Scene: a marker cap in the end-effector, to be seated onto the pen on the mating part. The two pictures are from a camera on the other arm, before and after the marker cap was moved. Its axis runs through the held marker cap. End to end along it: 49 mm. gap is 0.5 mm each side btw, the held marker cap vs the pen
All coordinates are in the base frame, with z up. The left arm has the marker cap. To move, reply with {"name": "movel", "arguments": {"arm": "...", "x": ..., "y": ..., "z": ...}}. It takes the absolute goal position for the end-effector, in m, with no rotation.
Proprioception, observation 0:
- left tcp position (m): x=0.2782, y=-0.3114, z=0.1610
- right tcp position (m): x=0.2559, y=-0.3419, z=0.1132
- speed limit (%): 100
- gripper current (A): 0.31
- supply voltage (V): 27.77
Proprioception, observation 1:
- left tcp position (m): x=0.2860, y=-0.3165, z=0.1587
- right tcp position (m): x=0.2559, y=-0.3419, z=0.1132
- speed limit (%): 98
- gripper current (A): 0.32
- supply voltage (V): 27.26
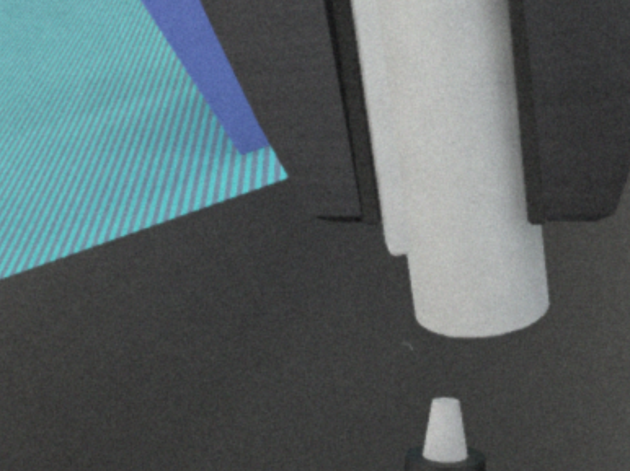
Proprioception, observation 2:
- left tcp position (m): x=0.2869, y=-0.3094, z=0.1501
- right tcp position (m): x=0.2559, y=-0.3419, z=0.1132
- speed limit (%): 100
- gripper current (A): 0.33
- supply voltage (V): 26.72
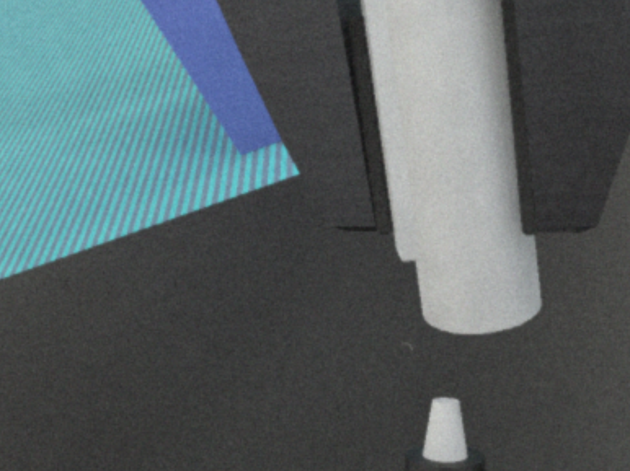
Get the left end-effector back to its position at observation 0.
{"name": "movel", "arguments": {"arm": "left", "x": 0.2782, "y": -0.3114, "z": 0.1610}}

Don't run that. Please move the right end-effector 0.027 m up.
{"name": "movel", "arguments": {"arm": "right", "x": 0.2559, "y": -0.3419, "z": 0.1402}}
